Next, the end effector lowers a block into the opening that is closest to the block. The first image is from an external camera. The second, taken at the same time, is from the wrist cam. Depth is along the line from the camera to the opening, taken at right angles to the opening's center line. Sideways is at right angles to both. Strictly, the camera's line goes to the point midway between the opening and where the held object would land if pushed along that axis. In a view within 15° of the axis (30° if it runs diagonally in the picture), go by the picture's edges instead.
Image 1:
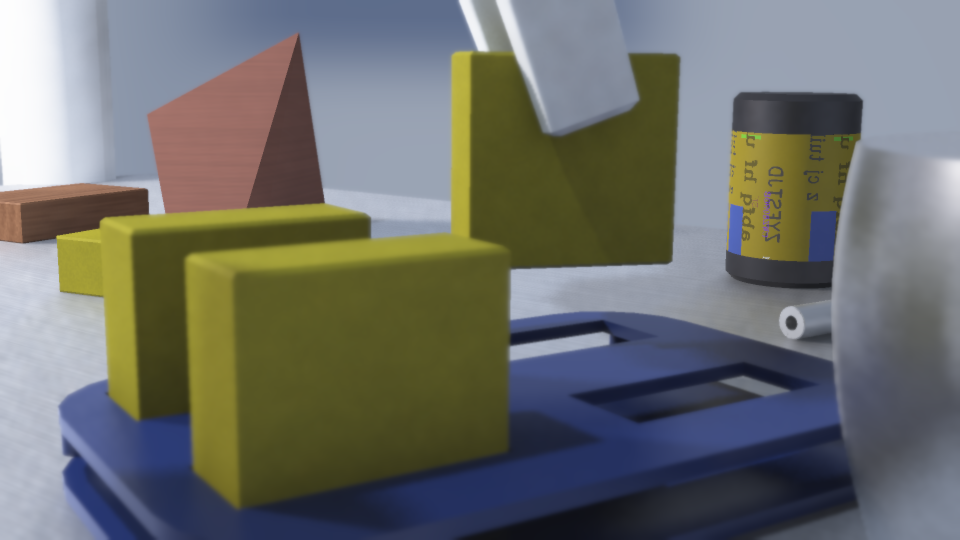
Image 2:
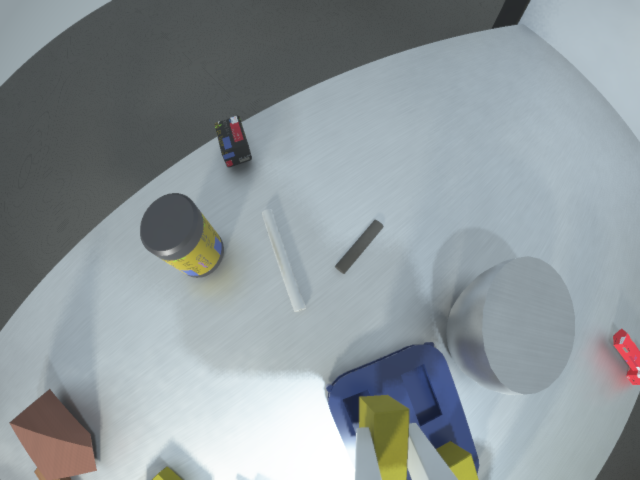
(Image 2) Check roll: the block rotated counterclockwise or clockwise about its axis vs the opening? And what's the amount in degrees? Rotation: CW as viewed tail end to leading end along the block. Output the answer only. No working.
Clockwise, 20°

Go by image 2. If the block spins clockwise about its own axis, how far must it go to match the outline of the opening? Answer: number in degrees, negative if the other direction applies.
-20
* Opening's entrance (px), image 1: x=550, y=340
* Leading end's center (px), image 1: x=559, y=260
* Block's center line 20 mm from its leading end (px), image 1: x=562, y=157
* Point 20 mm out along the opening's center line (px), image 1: x=552, y=239
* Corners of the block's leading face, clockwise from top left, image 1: x=455, y=257, x=638, y=251, x=667, y=264, x=472, y=270
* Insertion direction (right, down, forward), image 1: [-0.01, 0.98, 0.18]
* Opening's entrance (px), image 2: x=366, y=421
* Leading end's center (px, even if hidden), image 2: x=373, y=426
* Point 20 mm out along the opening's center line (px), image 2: x=372, y=430
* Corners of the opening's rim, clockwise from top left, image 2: x=342, y=399, x=368, y=389, x=388, y=441, x=363, y=452
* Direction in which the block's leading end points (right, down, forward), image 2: [-0.06, 0.33, 0.94]
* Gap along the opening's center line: 16 mm
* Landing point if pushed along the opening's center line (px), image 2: x=367, y=419
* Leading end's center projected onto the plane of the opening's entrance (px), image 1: x=558, y=340

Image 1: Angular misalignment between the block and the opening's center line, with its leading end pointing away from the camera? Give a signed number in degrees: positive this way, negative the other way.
0
